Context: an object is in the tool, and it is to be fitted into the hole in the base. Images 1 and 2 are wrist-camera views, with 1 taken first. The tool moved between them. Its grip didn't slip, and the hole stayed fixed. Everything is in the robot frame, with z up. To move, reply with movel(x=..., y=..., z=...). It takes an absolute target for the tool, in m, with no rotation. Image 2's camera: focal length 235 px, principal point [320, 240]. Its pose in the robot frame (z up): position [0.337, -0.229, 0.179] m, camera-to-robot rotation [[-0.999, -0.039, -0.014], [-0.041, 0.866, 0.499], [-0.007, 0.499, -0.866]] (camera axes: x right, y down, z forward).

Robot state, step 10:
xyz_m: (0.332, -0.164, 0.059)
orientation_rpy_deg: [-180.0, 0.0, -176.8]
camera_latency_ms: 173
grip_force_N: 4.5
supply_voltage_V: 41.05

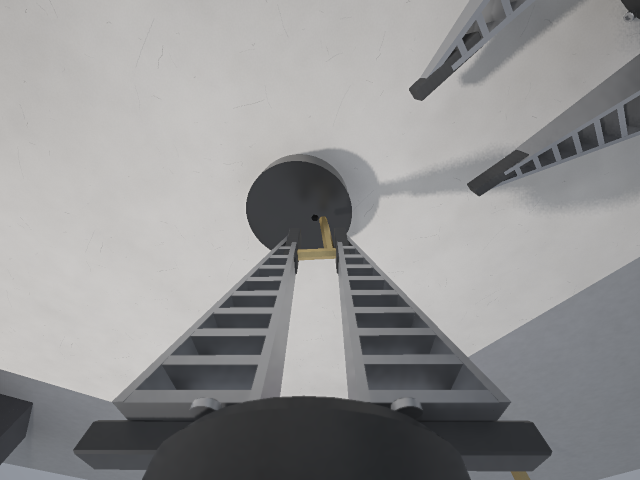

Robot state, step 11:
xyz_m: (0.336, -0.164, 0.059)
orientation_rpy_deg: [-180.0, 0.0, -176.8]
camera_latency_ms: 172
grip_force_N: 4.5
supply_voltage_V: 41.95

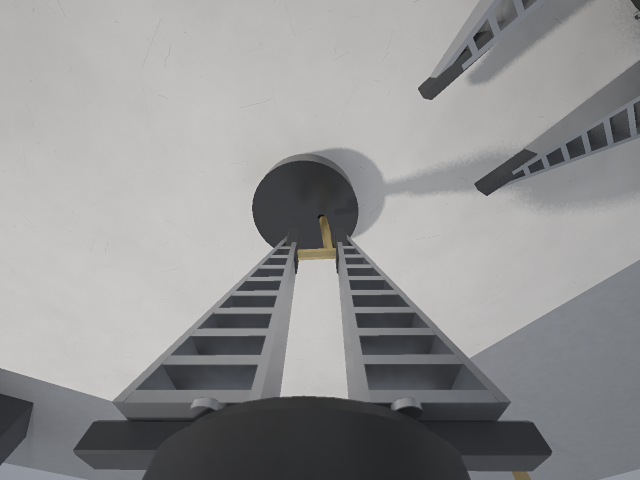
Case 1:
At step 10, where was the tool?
(0.332, -0.164, 0.059)
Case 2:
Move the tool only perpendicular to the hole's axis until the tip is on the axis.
movel(x=0.337, y=-0.161, z=0.059)
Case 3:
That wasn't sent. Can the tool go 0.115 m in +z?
movel(x=0.336, y=-0.164, z=0.174)
